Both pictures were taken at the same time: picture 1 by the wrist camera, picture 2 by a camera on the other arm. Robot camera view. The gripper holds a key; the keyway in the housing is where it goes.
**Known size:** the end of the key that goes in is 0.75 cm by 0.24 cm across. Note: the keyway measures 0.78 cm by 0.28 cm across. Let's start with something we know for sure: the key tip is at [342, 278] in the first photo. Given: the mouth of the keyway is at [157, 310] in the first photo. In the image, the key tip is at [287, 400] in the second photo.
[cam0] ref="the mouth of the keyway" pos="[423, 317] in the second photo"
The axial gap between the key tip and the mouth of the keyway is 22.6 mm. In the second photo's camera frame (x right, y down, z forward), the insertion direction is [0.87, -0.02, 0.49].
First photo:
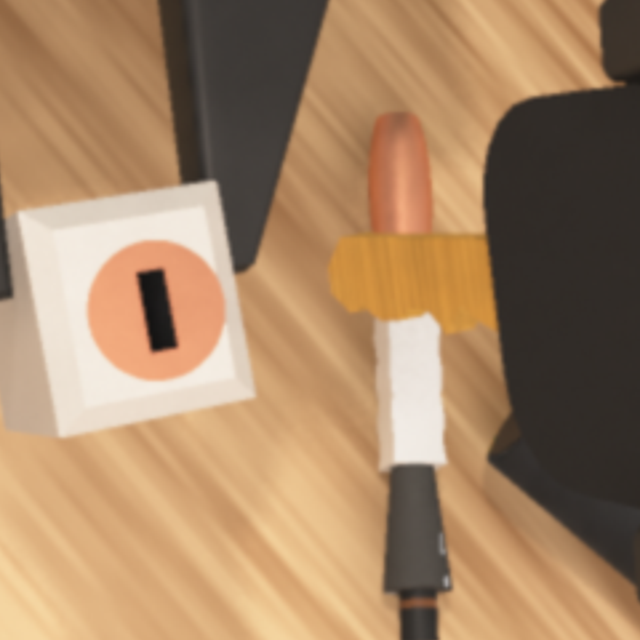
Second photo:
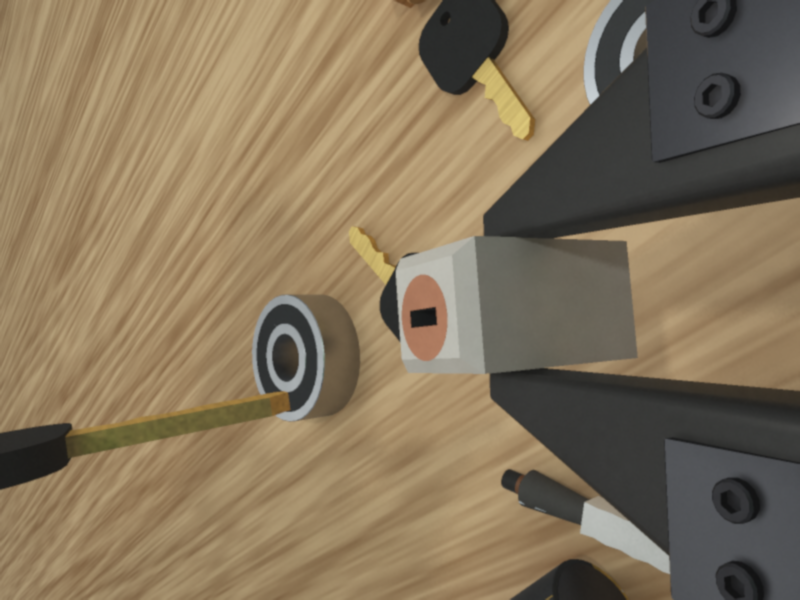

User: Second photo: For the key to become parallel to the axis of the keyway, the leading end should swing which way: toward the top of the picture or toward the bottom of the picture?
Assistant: Down
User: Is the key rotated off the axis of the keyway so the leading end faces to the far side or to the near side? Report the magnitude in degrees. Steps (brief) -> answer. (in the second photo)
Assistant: If it were straight, the key would be seen about 71° from end-on
It's seen about 78° from end-on
Its rear end leans 78 - 71 = 7° to the far side, so its leading end points to the near side
So: Near side, 7 degrees
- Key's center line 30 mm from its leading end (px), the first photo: [541, 291]
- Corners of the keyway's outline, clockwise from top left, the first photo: [135, 272], [163, 267], [178, 348], [150, 353]
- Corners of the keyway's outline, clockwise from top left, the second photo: [410, 310], [436, 306], [437, 325], [411, 328]
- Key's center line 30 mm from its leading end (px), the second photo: [36, 450]
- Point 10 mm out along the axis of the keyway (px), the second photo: [365, 320]
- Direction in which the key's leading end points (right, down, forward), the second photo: [0.91, -0.13, 0.40]
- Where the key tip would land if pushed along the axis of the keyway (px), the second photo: [427, 385]
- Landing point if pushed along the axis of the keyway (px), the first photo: [260, 292]
